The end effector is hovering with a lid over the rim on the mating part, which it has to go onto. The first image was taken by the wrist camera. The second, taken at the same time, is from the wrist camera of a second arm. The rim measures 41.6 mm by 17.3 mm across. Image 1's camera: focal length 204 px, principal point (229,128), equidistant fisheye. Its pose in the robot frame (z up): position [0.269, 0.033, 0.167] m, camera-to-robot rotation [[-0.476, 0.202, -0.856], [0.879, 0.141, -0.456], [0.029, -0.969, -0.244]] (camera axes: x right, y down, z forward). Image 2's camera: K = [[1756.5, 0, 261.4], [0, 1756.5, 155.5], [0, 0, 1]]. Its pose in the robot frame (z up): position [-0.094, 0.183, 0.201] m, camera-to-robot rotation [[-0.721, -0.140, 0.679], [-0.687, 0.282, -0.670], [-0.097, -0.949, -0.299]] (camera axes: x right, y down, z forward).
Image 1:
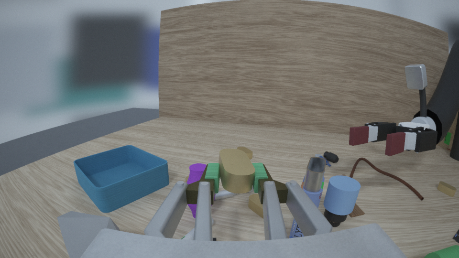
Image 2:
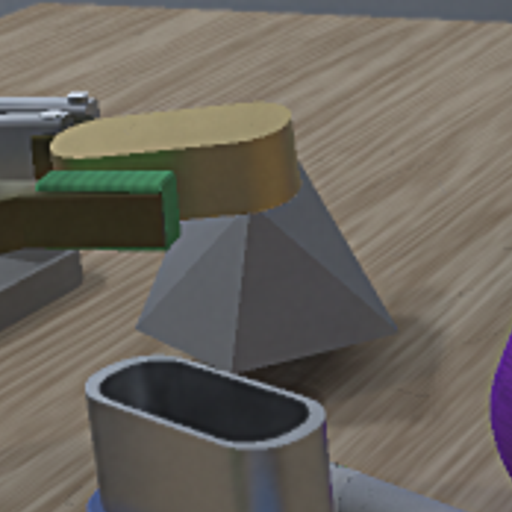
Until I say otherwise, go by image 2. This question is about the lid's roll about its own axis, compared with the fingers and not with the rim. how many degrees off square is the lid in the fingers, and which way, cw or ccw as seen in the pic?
9° ccw
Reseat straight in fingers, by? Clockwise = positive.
+9°
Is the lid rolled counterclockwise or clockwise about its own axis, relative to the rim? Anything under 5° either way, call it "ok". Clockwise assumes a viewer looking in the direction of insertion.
counterclockwise
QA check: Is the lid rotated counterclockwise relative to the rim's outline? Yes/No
Yes
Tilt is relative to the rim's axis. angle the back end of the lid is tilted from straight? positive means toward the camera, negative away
+3°
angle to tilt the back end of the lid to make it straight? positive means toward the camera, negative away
-3°
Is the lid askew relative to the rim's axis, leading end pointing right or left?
right
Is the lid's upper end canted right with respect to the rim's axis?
no
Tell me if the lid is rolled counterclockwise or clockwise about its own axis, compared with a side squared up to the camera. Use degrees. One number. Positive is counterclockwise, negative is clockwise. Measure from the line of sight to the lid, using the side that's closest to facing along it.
-11
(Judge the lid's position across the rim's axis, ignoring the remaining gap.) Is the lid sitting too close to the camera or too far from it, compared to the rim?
Too far
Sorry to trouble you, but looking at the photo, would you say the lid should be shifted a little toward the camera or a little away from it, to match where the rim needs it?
toward
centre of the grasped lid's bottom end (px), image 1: (233,176)
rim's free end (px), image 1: (317,164)
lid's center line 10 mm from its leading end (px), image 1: (235,165)
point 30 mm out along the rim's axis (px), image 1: (321,134)
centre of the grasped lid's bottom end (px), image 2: (182,199)
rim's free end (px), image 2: (201,399)
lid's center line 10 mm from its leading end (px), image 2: (173,150)
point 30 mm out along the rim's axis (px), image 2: (177,204)
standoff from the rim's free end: 1.9 mm
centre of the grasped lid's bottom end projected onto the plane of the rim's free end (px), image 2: (183,208)
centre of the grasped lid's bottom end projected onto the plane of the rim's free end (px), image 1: (233,179)
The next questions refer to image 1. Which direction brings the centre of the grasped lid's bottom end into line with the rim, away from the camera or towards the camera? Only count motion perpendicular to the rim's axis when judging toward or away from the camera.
away
